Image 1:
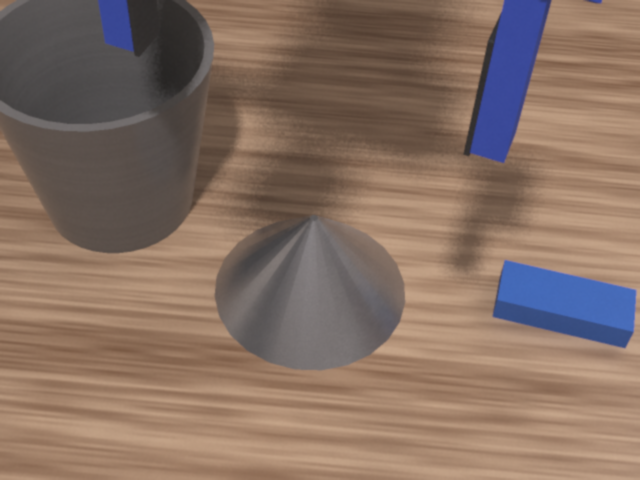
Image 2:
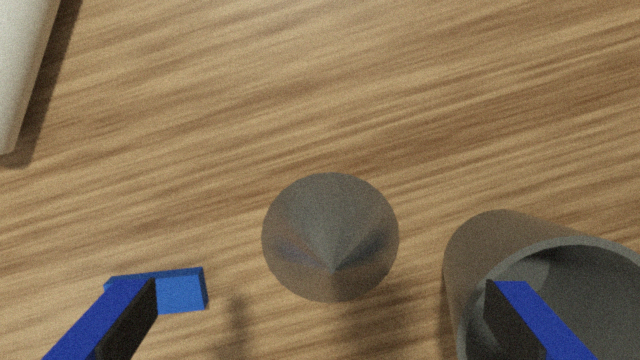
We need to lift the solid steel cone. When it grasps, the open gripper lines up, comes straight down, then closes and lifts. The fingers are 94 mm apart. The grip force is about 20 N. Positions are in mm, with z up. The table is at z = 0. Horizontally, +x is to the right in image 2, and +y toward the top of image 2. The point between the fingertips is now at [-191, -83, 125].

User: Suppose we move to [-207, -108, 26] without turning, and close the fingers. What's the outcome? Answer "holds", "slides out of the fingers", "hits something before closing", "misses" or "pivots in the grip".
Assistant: slides out of the fingers

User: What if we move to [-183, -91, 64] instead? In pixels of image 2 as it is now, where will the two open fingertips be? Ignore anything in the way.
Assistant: [226, 246] and [456, 247]

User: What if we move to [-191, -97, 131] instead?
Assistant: [154, 350] and [486, 352]
